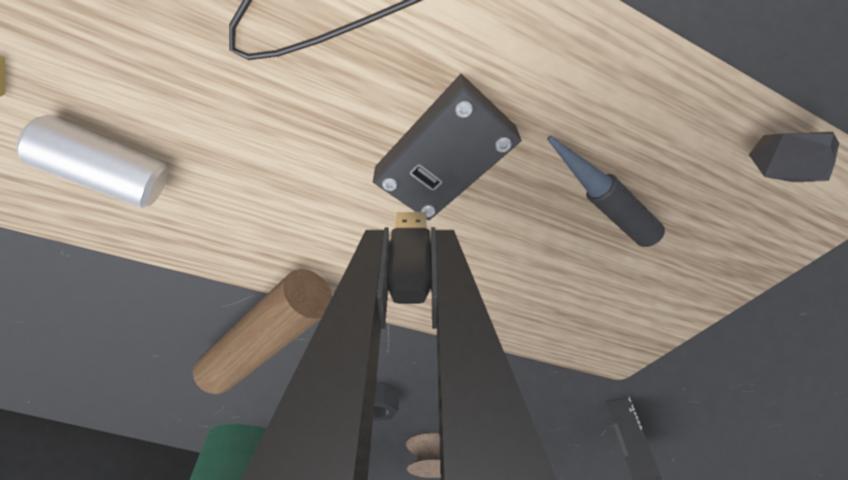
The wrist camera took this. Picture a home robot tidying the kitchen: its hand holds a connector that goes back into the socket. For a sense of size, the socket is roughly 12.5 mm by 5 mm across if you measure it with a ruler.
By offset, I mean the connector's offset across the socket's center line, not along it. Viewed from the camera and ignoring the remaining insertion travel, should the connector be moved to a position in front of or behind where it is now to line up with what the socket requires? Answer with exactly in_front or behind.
in_front

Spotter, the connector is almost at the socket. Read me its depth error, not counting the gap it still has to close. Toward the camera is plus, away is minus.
-6.2 mm

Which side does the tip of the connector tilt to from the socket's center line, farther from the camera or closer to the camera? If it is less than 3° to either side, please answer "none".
none

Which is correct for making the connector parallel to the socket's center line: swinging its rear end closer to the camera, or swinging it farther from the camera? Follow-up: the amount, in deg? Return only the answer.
0°

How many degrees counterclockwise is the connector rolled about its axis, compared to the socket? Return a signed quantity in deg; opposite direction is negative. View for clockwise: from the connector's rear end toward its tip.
41

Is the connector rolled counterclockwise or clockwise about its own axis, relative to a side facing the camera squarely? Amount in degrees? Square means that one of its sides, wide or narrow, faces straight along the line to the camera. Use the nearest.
Counterclockwise, 3°
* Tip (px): [411, 216]
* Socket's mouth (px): [426, 177]
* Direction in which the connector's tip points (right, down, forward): [0.00, -0.68, 0.73]
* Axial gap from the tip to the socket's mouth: 18.3 mm
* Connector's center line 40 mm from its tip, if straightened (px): [409, 293]
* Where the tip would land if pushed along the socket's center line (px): [412, 189]
